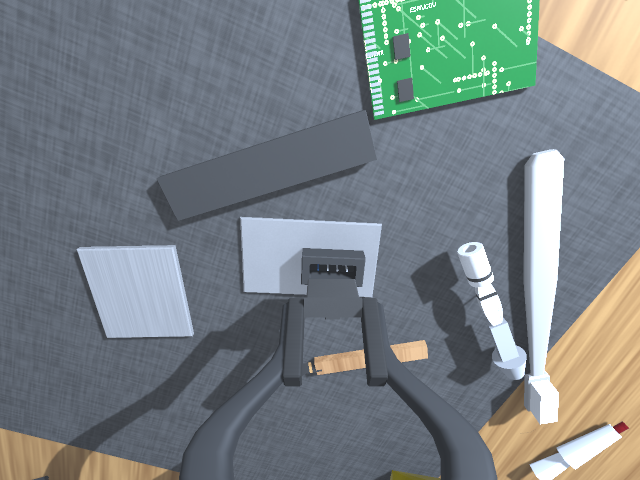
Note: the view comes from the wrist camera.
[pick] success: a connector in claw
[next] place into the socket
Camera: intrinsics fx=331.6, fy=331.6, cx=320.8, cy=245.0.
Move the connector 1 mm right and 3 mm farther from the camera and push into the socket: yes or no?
No. That move goes the wrong way. Tilt the connector's back end 4° farther from the camera, pivoting on its leading end. Roll it 3° clockwise, as seen from its back end. Move the connector 1 mm right and 3 mm closer to the camera. Then push it straight in.

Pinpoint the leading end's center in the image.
(331, 285)

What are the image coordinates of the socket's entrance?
(332, 272)

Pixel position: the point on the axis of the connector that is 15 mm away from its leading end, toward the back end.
(332, 303)

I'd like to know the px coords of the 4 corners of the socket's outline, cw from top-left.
(309, 263), (356, 265), (355, 280), (309, 278)

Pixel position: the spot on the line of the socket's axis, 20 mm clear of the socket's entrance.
(334, 297)

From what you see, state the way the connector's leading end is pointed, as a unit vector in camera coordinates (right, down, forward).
[-0.01, -0.33, 0.94]

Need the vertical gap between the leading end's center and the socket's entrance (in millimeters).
6 mm

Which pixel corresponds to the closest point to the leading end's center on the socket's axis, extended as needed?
(333, 279)

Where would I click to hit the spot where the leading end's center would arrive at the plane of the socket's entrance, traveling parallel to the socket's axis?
(330, 278)
